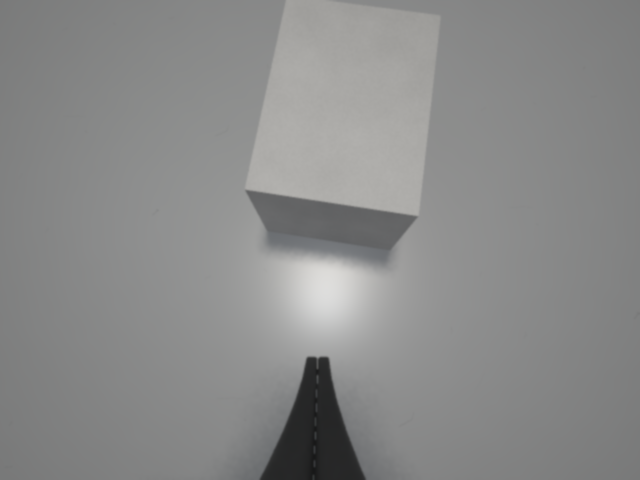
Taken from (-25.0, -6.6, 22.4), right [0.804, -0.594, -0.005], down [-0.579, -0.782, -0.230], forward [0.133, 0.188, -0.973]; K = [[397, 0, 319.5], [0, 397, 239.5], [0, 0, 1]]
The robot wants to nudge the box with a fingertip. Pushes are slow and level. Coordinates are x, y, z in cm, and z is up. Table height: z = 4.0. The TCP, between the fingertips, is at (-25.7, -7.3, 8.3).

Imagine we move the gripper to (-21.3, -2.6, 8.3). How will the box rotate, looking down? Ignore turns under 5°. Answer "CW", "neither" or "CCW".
neither

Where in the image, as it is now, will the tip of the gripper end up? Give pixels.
(338, 187)

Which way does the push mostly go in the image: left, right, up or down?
up

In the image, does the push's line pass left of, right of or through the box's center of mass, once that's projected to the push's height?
Through it

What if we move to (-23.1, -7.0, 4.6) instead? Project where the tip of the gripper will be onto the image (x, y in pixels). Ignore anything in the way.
(363, 314)
